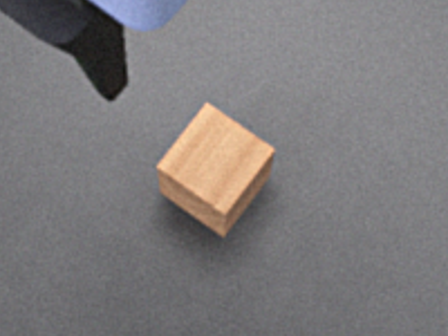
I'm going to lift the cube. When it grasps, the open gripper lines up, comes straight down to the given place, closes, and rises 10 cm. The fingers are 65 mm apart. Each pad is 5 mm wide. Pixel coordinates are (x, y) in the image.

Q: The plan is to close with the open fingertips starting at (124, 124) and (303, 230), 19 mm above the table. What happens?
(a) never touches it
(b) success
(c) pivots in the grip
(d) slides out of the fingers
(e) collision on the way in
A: b
